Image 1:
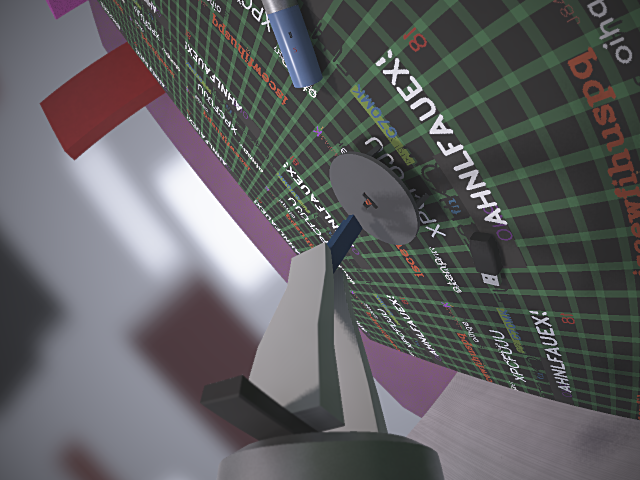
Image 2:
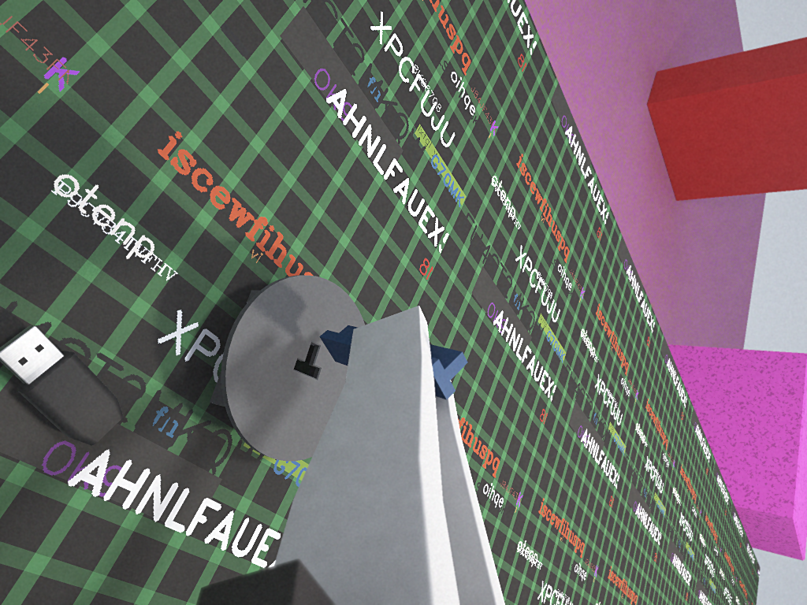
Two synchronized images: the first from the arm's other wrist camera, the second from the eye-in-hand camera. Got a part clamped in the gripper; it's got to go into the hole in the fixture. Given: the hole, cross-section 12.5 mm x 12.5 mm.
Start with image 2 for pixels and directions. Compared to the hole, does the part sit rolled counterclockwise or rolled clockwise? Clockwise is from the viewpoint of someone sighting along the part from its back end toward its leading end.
clockwise
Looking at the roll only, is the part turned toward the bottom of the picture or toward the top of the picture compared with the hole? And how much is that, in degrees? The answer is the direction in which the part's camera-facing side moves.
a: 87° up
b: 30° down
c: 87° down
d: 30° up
d
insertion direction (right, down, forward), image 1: [0.69, -0.64, 0.33]
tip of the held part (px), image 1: [351, 221]
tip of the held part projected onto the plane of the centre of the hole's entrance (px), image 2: [315, 337]
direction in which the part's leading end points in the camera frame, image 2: [-0.60, -0.09, 0.80]
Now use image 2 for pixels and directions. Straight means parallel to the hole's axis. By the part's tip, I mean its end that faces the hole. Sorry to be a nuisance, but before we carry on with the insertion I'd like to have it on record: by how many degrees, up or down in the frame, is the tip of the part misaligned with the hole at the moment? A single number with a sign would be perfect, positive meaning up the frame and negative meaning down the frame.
+6°
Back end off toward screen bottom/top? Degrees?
Toward screen bottom, 6°
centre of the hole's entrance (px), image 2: [311, 358]
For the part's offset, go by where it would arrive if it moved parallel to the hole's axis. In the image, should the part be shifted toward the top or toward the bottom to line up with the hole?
Toward the bottom
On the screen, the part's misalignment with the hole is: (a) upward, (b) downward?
(a) upward
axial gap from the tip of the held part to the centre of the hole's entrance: 0.0136 m
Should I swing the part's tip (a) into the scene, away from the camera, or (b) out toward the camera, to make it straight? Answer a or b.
b
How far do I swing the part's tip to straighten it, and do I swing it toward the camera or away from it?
12°, toward the camera
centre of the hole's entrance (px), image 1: [367, 203]
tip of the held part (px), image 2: [339, 339]
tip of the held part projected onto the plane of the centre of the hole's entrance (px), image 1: [364, 209]
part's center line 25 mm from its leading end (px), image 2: [376, 349]
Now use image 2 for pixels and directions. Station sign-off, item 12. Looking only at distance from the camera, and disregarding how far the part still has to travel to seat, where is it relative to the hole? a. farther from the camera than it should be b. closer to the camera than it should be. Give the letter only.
a
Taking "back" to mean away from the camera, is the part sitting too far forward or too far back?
too far back
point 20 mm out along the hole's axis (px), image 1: [347, 222]
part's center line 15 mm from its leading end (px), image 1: [340, 238]
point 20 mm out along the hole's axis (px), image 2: [346, 363]
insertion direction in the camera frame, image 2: [-0.77, -0.02, 0.64]
